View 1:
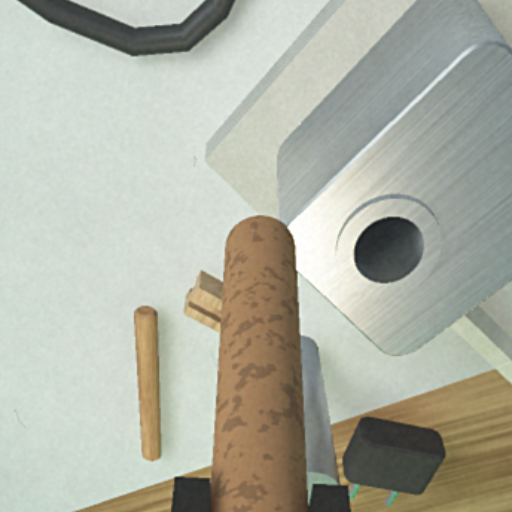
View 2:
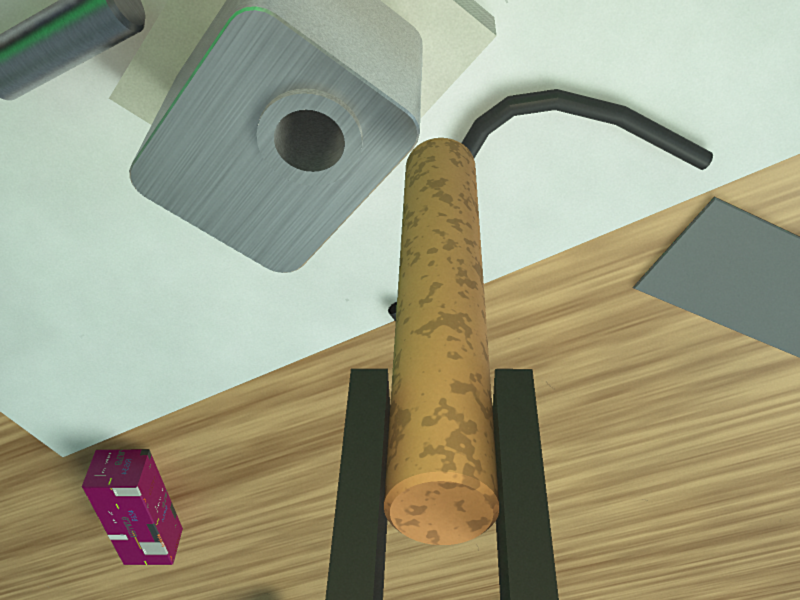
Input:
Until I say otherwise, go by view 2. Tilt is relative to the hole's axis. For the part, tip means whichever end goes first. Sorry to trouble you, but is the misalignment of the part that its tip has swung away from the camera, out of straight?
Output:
Yes
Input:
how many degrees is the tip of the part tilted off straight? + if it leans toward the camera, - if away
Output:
-3°
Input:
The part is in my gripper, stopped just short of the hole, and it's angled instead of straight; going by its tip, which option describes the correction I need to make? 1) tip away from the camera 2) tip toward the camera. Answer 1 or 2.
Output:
2
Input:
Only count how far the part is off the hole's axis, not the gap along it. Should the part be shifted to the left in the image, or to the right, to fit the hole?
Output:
It should be shifted to the left.
